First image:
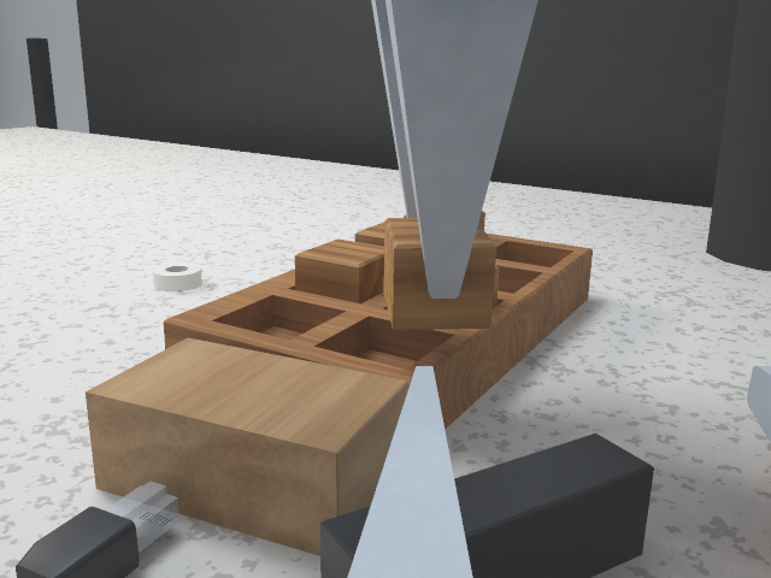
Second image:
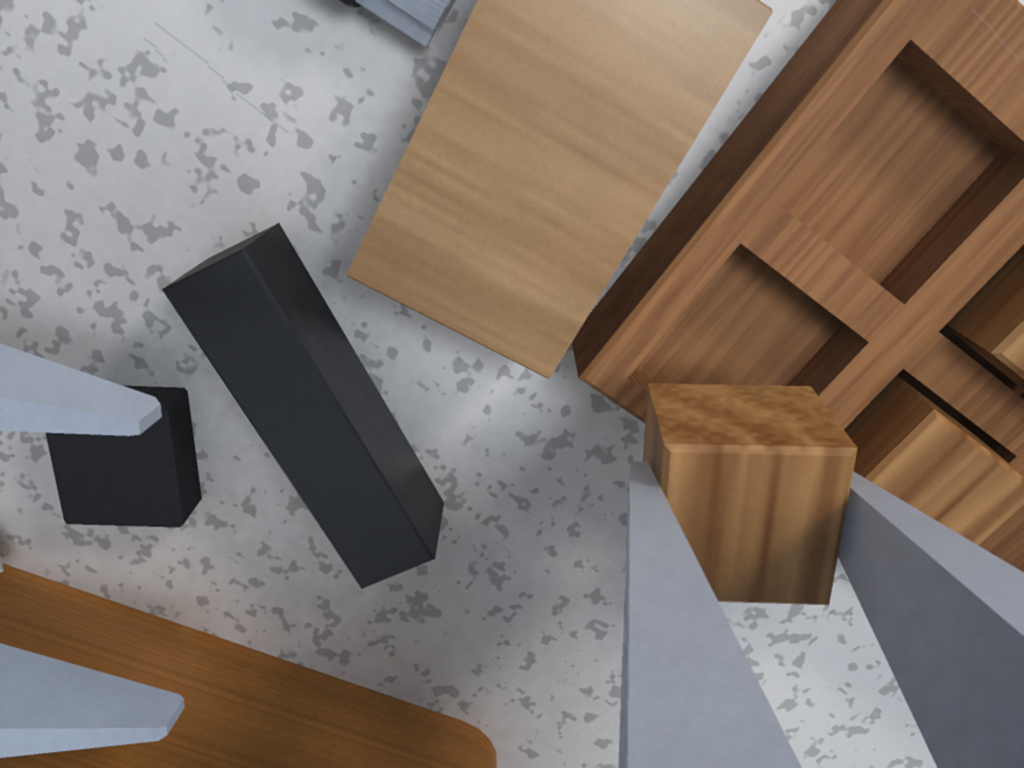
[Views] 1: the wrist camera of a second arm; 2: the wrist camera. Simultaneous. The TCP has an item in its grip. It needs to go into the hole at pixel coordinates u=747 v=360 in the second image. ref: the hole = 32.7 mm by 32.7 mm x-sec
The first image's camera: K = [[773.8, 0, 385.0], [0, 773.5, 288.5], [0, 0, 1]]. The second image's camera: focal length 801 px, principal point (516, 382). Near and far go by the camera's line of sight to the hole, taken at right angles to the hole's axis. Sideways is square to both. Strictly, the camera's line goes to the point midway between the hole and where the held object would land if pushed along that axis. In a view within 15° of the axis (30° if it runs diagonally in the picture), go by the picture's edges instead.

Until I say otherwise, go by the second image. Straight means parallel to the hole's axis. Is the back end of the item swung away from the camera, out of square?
No
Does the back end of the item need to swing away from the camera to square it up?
Yes
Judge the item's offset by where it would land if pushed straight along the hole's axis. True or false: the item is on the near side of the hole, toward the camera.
False
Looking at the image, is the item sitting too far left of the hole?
Yes
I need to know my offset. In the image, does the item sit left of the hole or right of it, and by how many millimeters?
Left of it, 13.3 mm
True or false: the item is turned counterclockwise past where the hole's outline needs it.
True
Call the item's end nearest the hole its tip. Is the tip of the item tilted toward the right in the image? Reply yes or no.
yes
